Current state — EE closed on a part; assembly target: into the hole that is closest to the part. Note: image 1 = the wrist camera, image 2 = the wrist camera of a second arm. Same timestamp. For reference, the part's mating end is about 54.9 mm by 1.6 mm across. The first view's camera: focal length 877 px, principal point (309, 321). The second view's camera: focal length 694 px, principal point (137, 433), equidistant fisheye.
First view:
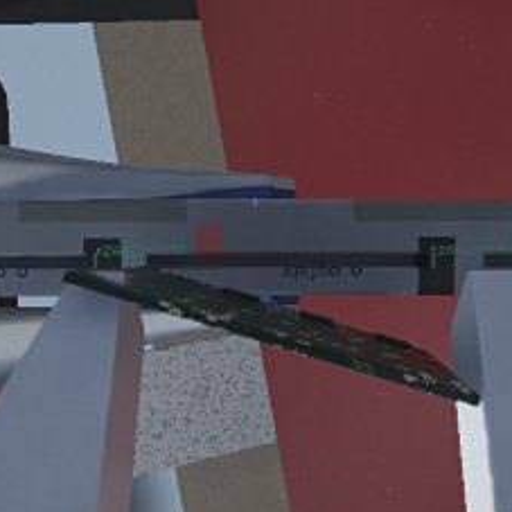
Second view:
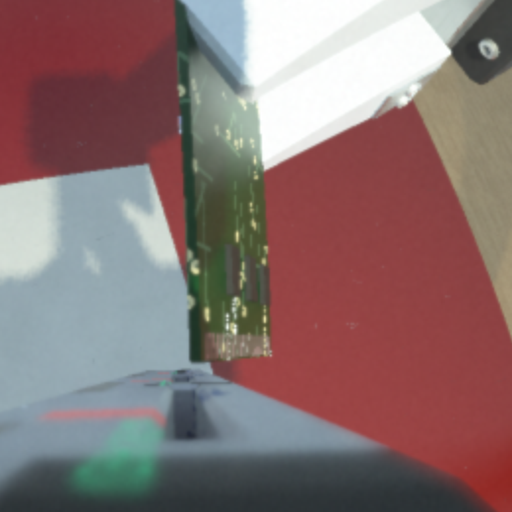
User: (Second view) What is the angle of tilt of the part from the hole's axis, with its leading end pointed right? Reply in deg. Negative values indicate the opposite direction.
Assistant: -0.1

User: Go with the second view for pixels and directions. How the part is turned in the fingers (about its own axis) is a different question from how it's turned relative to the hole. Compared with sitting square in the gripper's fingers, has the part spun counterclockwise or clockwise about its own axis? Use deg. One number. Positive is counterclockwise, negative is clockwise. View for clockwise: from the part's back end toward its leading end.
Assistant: -17.1

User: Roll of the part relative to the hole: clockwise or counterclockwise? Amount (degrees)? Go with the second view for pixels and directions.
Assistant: 17.1° clockwise

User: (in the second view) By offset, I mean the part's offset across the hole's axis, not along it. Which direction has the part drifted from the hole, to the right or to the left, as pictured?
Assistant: It has drifted to the right.

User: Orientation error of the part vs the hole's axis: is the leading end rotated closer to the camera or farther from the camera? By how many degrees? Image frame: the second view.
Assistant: 1.1° farther

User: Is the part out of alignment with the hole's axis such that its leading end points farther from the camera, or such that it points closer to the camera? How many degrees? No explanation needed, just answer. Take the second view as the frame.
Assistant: 1.1° farther
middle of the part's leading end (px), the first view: (287, 311)
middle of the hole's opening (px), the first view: (289, 261)
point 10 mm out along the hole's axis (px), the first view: (289, 261)
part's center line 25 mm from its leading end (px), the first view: (282, 320)
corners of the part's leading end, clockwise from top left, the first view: (155, 267), (420, 347), (418, 355), (153, 275)
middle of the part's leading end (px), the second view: (239, 358)
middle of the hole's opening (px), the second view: (182, 376)
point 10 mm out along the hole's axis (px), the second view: (180, 317)
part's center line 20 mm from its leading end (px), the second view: (235, 240)
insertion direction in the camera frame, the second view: [0.03, 0.99, 0.10]
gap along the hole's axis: 3 mm
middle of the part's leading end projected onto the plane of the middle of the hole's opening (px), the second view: (240, 375)
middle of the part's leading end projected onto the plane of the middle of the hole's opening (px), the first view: (287, 310)

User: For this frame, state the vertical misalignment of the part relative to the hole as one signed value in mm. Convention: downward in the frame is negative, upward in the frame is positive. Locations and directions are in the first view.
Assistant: -10 mm

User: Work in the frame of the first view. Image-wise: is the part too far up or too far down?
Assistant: Too far down
